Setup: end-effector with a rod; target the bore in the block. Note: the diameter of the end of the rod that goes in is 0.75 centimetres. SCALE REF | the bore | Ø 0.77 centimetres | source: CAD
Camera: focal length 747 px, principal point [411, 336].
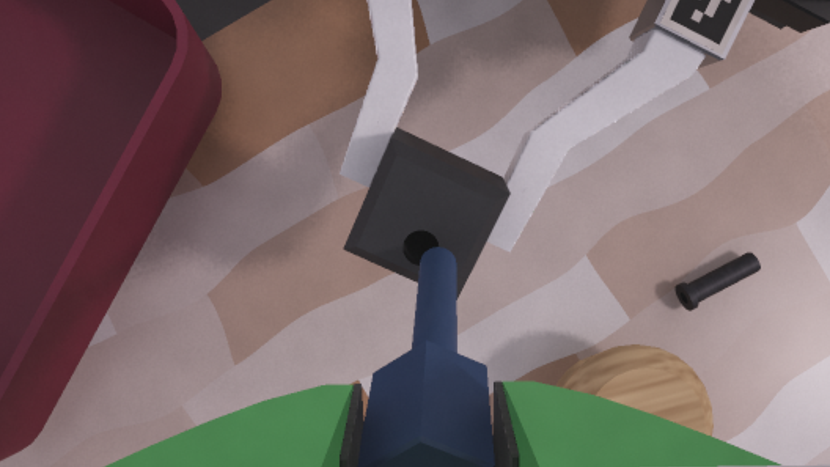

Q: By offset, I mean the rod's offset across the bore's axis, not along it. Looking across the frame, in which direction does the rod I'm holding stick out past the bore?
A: To the right.
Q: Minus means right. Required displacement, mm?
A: 3.7 mm
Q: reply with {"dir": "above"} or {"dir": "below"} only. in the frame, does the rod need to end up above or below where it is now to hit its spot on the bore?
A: {"dir": "above"}
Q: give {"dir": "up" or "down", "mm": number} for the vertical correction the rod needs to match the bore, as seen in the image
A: {"dir": "up", "mm": 1.9}
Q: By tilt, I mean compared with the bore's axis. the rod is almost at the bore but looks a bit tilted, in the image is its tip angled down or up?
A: its tip is angled up.
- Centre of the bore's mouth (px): [420, 248]
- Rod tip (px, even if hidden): [438, 262]
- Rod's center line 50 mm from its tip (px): [432, 391]
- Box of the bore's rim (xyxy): [402, 230, 439, 265]
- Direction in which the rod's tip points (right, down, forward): [0.05, -0.47, 0.88]
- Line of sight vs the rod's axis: 22°
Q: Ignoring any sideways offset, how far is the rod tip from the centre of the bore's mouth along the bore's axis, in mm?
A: Unclear from nearly end-on: about 0 to 16 mm. A side view would help.
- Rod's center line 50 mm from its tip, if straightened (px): [437, 355]
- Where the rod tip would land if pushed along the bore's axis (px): [438, 257]
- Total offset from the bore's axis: 4.2 mm
